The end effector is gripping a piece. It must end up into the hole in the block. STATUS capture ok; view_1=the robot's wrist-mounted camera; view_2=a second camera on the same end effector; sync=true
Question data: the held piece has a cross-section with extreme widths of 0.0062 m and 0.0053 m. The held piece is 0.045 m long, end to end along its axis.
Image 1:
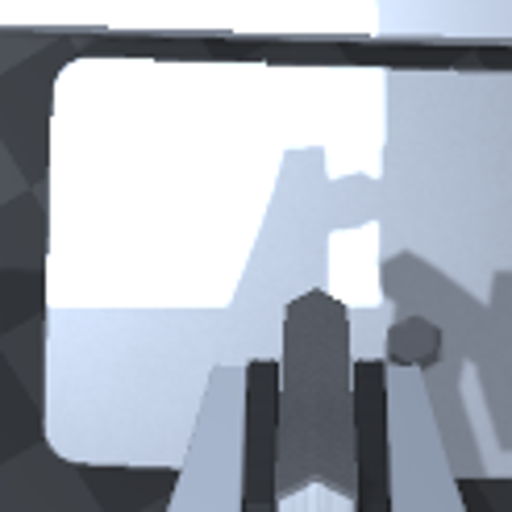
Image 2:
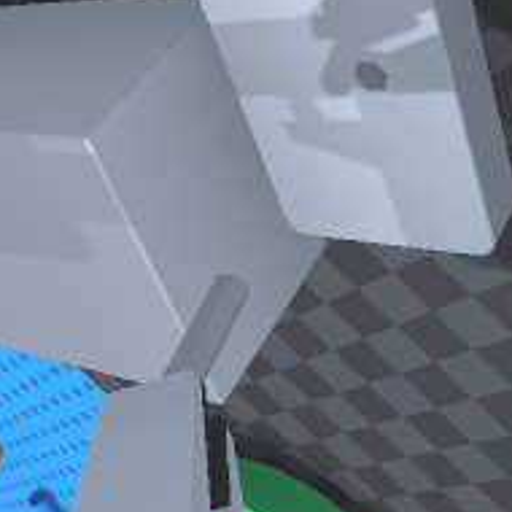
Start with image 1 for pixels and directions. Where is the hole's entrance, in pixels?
(414, 345)

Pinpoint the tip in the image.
(316, 320)

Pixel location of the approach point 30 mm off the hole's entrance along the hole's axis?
(433, 396)

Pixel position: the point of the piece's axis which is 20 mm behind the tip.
(316, 396)

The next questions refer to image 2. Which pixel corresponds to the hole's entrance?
(370, 77)

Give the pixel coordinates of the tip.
(232, 284)

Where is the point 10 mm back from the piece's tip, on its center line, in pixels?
(208, 331)

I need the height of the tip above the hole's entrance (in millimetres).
42 mm

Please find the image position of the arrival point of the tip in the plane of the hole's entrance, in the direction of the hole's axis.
(344, 128)

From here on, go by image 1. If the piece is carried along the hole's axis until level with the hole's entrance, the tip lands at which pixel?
(313, 265)

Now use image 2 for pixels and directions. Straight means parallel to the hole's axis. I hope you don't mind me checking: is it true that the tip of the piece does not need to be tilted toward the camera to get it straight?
No

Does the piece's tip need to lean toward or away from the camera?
It needs to lean toward the camera.

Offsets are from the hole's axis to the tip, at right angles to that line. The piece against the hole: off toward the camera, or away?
away

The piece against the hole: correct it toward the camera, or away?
toward the camera

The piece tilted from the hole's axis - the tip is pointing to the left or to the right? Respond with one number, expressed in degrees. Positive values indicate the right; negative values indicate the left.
-6.1

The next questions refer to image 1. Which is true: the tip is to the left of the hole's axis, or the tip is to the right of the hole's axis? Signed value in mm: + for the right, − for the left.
-11
